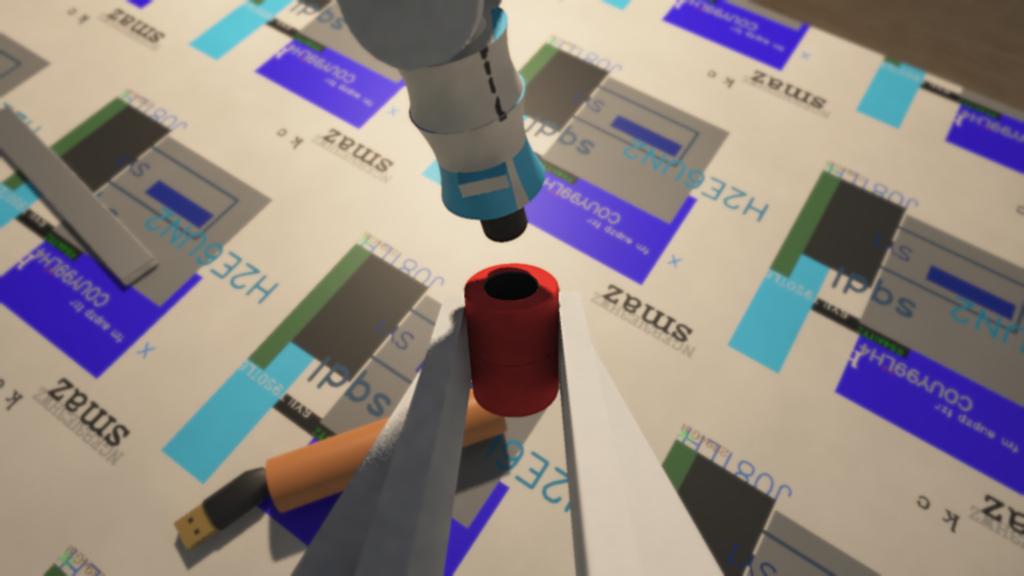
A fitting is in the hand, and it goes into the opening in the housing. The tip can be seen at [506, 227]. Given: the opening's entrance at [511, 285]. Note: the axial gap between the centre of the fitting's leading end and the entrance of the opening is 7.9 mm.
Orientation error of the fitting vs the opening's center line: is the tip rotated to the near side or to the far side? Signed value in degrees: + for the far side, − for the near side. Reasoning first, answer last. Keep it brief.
If it were straight, the fitting would be seen about 64° from end-on
It's seen about 49° from end-on
Its rear end leans 64 - 49 = 15° to the near side, so its tip points to the far side
Answer: 15

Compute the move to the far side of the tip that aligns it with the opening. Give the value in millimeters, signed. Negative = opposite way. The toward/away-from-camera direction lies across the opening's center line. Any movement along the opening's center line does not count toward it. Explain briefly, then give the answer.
Tip at [506, 227], opening at [511, 285]
Gap along the axis ≈ 7.9 mm
Pushed straight in, it lands at [507, 265]
Its miss has a component of 20.4 px to the far side
Scale that way ≈ 2.77 px/mm
Offset = 20.4 / 2.77 = 7.4 mm
Answer: -7.4

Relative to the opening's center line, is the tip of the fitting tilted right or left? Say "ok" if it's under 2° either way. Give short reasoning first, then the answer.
Tip at [506, 227]
30 mm back along its center line: [460, 80]
If it were straight, that would be at [497, 55]
The difference has a component of 36.7 px left
At about 6.57 px/mm, that's 36.7 / 6.57 = 5.6 mm
Its rear end leans asin(5.6 / 30) = 11° that way, so its tip points right
Answer: right

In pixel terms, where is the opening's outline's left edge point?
[484, 286]

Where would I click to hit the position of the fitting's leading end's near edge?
[507, 242]

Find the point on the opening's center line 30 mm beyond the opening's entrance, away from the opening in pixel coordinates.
[503, 118]
